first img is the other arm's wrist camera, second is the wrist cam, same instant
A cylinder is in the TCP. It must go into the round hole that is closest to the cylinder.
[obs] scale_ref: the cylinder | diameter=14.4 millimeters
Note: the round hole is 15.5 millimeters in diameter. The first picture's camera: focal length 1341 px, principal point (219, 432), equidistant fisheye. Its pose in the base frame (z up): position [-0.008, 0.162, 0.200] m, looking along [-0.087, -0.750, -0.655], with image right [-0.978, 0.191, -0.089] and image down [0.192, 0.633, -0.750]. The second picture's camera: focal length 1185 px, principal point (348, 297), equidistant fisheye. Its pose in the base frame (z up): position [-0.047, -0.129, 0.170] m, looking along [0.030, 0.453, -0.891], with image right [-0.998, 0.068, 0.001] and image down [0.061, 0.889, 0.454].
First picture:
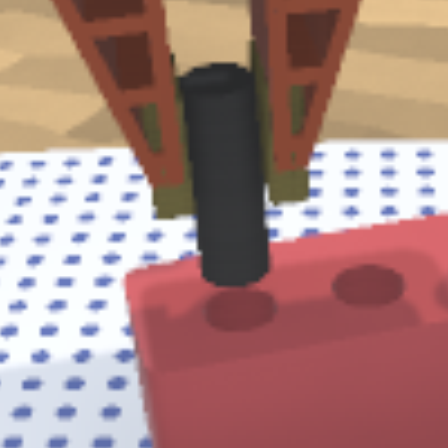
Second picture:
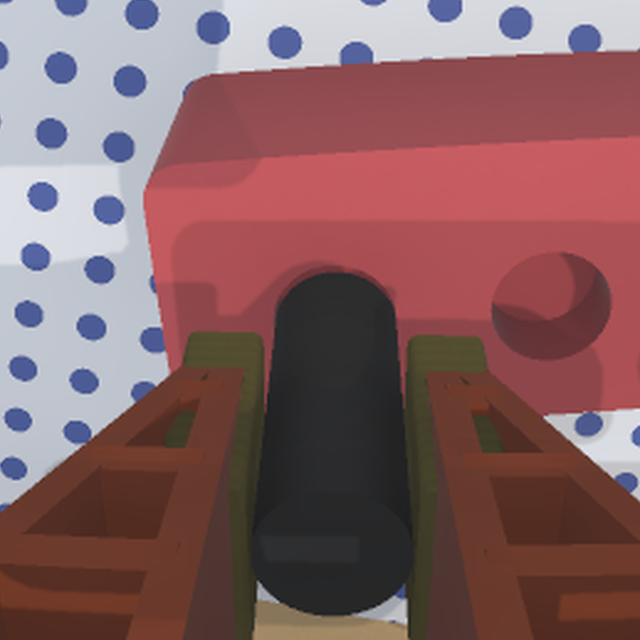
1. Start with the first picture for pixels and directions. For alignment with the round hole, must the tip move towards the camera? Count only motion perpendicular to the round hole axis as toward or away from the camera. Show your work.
The first picture: tip at (235, 267), round hole at (240, 309)
The second picture: tip at (336, 326), round hole at (334, 320)
Let g be the gap along the axis, d the offset away from the first picture's camera, and s the offset to the right in the first picture
s ≈ -0.1 mm
In the first picture it looks 8.6 mm out along the axis: 0.81 g + 0.59 d = 8.6
In the second picture it looks 0.7 mm out along the axis: 0.47 g - 0.88 d + 0.05 s = 0.7
Solving: g = 8.1 mm, d = 3.5 mm
Final answer: yes
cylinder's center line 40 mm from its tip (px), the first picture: (217, 92)
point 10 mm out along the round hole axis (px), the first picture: (236, 269)
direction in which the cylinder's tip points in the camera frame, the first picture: [0.09, 0.75, 0.65]
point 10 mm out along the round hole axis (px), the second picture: (334, 360)
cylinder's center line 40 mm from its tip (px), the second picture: (332, 536)
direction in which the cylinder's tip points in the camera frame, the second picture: [0.00, -0.45, 0.89]
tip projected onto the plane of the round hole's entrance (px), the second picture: (336, 295)
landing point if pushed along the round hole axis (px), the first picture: (238, 299)
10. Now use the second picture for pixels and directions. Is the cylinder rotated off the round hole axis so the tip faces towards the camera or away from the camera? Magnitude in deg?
0°
